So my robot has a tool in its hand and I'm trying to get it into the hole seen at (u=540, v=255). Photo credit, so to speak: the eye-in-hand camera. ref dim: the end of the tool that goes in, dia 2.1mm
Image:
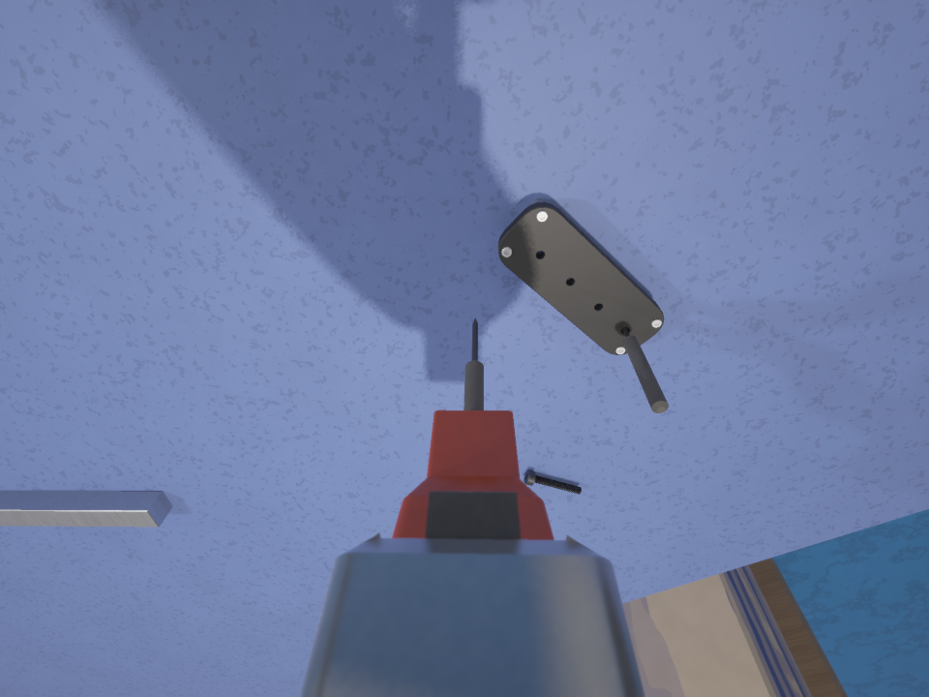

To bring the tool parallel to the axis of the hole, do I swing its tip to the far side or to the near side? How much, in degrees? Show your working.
If it were straight, the tool would be seen about 31° from end-on
It's seen about 41° from end-on
Its tail end leans 41 - 31 = 10° to the far side, so its tip points to the near side
Answer: 10° to the far side
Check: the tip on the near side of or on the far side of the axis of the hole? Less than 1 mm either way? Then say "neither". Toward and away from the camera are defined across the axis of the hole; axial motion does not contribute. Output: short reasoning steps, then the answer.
Tip at [475, 318], hole at [540, 255]
Gap along the axis ≈ 38.8 mm
Pushed straight in, it lands at [477, 273]
Its miss has a component of 11.6 px to the far side
Scale that way ≈ 2.14 px/mm
Offset = 11.6 / 2.14 = 5.4 mm
Answer: Far side
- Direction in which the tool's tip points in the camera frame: [0.03, -0.71, 0.71]
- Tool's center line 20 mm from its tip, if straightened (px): [473, 349]
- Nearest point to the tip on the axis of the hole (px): [550, 298]
